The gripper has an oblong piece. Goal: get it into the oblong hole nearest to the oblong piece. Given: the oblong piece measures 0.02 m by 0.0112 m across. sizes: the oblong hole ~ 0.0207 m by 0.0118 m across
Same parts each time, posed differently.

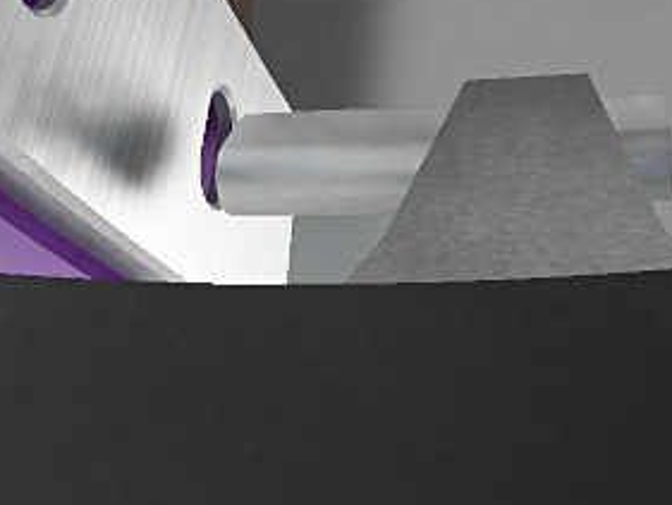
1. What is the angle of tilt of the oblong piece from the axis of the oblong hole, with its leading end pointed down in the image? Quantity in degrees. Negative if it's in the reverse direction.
0

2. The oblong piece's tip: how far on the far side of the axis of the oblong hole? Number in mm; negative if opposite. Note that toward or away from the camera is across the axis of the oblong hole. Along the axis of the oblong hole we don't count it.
-14.1

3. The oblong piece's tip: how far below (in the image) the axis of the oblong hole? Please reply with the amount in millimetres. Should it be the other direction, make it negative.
2.7

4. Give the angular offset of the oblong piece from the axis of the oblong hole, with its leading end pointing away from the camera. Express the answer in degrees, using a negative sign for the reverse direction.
0
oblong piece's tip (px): (240, 163)
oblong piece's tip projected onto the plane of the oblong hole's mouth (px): (184, 164)

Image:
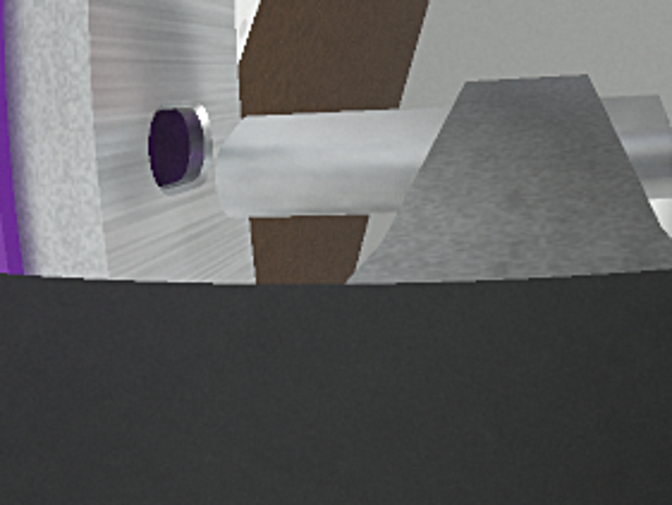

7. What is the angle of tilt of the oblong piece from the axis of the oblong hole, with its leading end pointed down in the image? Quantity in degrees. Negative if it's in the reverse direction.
0

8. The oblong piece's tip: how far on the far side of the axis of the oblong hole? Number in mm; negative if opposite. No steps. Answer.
1.8

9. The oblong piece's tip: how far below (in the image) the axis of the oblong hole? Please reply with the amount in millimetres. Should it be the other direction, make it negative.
3.0

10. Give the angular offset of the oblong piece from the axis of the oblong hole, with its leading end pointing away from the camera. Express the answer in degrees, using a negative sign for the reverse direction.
0
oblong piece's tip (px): (240, 165)
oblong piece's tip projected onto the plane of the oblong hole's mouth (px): (189, 166)
